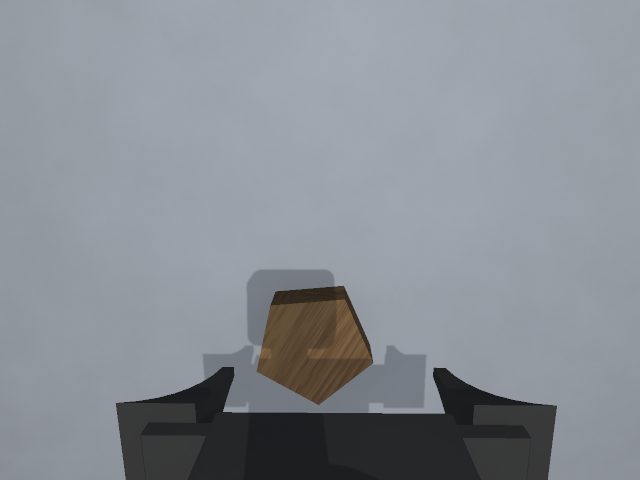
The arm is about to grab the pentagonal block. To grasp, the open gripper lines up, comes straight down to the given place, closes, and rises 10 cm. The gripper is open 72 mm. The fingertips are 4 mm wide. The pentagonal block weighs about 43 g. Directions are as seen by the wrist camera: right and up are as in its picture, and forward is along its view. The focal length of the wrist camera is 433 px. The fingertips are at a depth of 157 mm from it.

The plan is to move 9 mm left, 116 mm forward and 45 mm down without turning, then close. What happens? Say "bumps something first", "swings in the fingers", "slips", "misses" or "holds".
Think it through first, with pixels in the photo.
Open fingertips: (256, 387) and (371, 388)
Their height above the table: 7 mm
Way in: clear.
The fingers overlap it by 16 mm from their tips.
They meet a corner or a slope.
That's too steep for friction to hold.
Answer: slips
